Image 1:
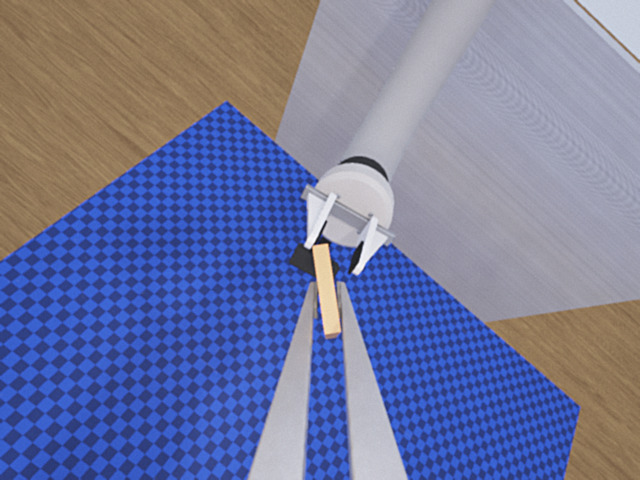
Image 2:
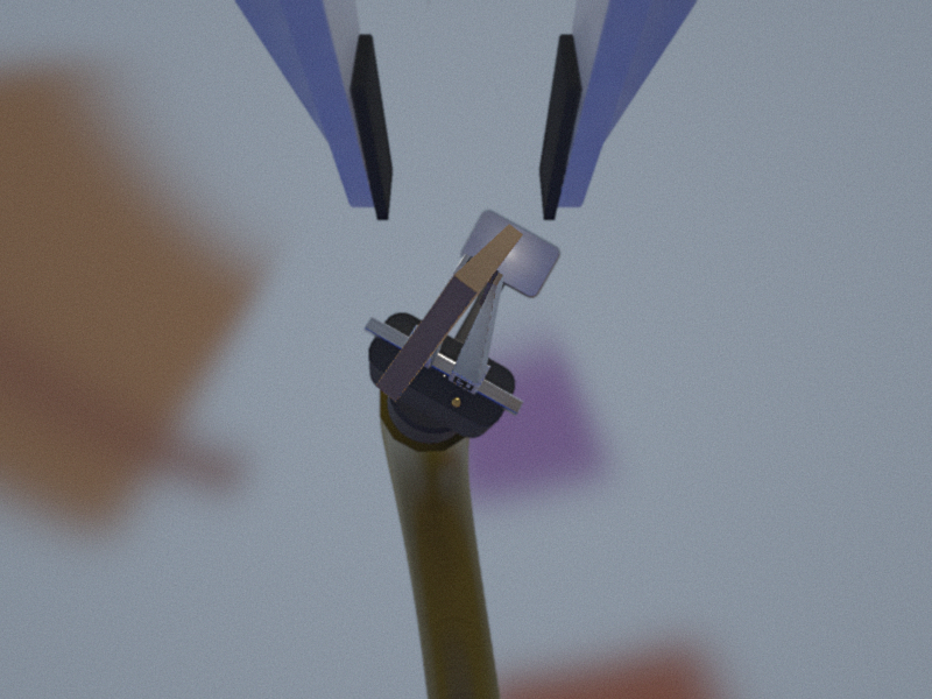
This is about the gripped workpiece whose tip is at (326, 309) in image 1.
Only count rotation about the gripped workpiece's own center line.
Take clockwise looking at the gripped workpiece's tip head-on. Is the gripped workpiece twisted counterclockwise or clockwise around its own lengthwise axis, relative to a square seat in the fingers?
clockwise
